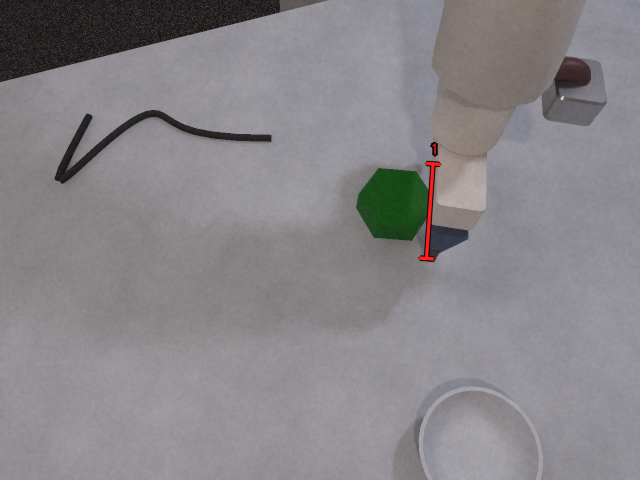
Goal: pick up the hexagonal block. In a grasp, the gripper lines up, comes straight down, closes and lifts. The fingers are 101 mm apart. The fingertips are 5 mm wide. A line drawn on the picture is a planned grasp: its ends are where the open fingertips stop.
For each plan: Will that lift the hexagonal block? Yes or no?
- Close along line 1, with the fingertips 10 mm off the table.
No
